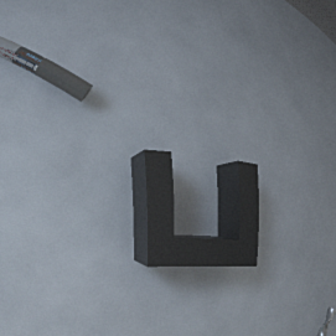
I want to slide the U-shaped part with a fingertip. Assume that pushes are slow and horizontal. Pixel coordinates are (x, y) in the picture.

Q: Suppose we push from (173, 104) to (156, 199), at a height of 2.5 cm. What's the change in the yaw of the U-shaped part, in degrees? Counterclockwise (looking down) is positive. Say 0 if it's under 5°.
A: 25
